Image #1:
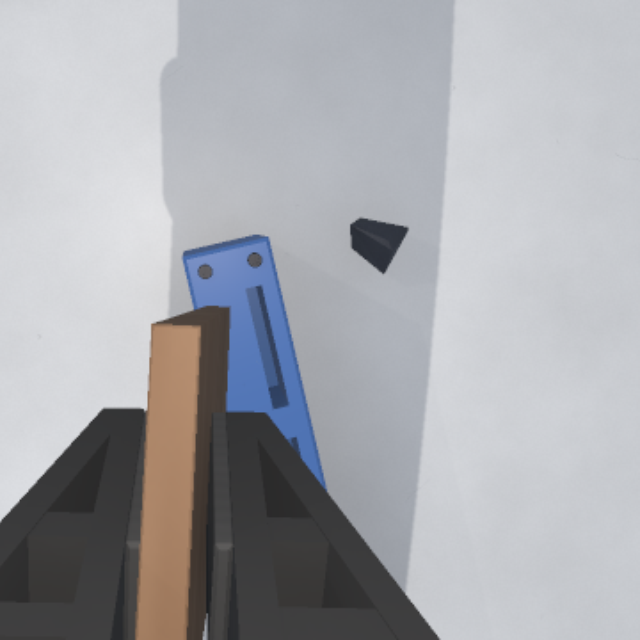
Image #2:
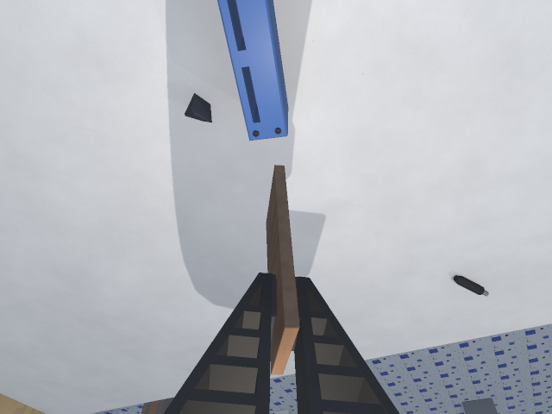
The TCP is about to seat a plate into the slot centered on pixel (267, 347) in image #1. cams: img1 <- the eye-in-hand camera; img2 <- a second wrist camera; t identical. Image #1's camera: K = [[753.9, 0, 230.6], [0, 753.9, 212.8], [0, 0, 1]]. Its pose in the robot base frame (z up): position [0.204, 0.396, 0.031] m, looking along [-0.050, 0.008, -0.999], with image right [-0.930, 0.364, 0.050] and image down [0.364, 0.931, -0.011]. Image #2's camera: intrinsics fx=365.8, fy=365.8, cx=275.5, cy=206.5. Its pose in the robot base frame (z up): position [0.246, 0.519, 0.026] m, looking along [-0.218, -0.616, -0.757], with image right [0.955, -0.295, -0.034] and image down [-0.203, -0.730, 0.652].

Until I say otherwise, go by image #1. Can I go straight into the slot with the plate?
Not yet. Swing the plate's back end 4.8° right and 5.1° down in the image, pivoting on its leading end. Twist it 15.5° counterclockwise, as seen from its back end. Move the plate 17.5 mm right and 4.3 mm down in the image. Then slide it straight in.
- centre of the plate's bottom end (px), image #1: (214, 409)
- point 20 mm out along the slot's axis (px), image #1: (274, 360)
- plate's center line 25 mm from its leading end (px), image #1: (203, 439)
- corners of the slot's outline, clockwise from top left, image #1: (245, 288), (261, 284), (289, 405), (273, 409)
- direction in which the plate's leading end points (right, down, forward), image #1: [0.04, 0.10, 0.99]
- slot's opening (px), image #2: (251, 96)
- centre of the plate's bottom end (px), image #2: (274, 196)
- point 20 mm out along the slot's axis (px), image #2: (248, 111)
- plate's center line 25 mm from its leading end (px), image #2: (277, 242)
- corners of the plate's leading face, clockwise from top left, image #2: (274, 164), (284, 165), (274, 222), (266, 222)
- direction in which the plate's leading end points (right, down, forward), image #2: [-0.04, -0.72, 0.69]
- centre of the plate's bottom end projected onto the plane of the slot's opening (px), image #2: (279, 105)
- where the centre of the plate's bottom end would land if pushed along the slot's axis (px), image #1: (205, 332)
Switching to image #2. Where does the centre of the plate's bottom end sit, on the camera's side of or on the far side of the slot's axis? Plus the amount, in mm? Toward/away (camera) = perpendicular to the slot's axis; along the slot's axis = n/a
far side, 3.1 mm
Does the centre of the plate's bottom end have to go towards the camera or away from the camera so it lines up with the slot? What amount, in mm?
towards, 3.1 mm
